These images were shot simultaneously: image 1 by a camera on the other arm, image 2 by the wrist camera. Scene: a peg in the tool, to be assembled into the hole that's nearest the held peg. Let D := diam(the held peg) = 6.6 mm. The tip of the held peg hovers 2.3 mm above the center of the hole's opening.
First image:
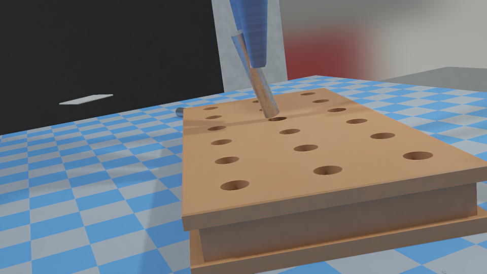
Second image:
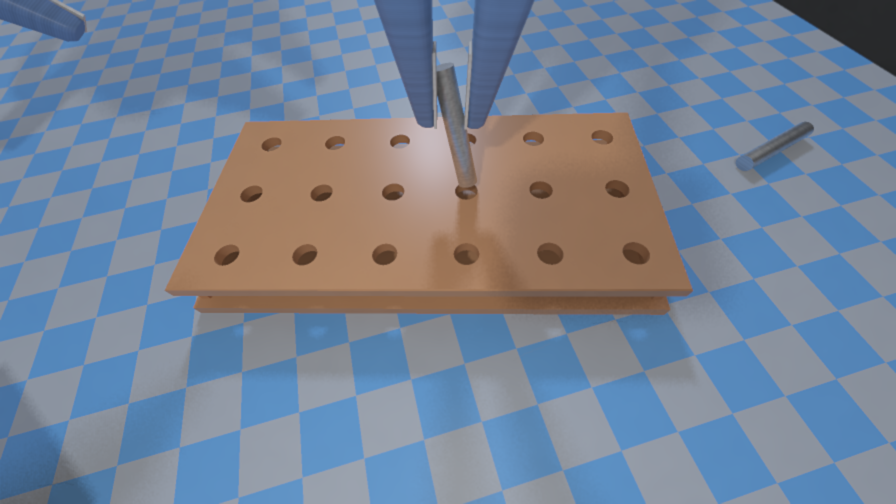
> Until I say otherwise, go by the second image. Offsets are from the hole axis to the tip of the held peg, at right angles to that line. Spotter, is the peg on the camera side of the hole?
No

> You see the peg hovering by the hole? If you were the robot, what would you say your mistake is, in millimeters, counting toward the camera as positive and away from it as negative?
-1.8 mm

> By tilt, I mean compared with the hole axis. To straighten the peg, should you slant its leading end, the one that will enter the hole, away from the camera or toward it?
away

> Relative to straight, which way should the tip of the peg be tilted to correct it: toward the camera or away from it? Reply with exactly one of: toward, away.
away

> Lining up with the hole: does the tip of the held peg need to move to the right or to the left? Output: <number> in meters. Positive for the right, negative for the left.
-0.0006

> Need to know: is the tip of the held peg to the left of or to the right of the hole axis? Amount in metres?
right, 0.0006 m

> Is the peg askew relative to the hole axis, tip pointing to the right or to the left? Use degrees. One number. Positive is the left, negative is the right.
-10.8

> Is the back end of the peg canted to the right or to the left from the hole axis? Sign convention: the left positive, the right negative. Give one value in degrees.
10.8
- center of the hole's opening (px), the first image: [277, 119]
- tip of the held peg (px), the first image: [272, 114]
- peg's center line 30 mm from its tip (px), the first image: [245, 50]
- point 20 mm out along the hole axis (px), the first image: [271, 71]
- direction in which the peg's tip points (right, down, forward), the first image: [0.38, 0.83, 0.42]
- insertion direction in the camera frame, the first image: [0.13, 0.96, 0.23]
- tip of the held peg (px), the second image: [467, 182]
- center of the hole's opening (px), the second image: [466, 190]
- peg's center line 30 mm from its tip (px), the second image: [448, 94]
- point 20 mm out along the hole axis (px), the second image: [465, 146]
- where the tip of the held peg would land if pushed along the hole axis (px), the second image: [467, 186]
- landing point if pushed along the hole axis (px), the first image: [272, 119]

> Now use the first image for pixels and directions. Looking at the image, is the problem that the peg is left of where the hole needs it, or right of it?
It's left of it.

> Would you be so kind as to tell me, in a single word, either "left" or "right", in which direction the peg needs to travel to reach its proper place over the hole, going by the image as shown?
right
